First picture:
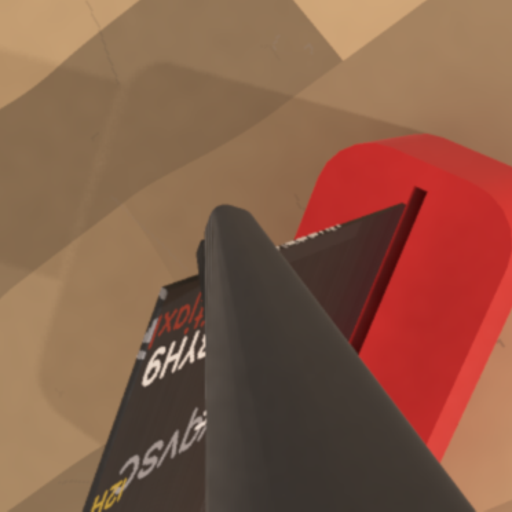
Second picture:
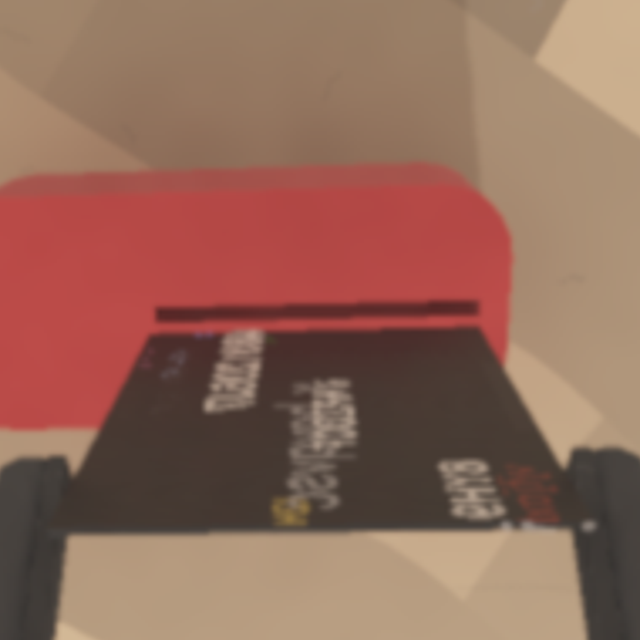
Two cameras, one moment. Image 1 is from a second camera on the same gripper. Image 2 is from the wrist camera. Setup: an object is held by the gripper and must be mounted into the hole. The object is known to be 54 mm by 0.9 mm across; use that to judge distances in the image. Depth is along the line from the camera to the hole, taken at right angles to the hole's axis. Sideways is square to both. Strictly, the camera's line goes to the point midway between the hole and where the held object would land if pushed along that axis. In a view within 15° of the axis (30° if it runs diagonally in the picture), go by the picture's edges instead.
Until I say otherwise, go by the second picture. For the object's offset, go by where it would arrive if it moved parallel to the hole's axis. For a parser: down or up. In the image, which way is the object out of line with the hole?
down
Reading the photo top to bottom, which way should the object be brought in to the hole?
Toward the top
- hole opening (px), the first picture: [368, 312]
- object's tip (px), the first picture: [352, 328]
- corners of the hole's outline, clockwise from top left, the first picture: [414, 185], [427, 191], [326, 431], [314, 424]
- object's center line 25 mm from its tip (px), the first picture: [300, 361]
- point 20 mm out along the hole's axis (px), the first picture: [332, 335]
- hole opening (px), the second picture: [315, 311]
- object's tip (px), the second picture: [313, 331]
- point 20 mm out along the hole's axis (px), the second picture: [316, 338]
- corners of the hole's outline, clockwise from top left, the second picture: [154, 307], [480, 299], [479, 316], [155, 323]
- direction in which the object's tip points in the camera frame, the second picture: [0.05, -0.41, 0.91]
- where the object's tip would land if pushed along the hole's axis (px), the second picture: [313, 316]
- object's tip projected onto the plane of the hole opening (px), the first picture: [371, 316]
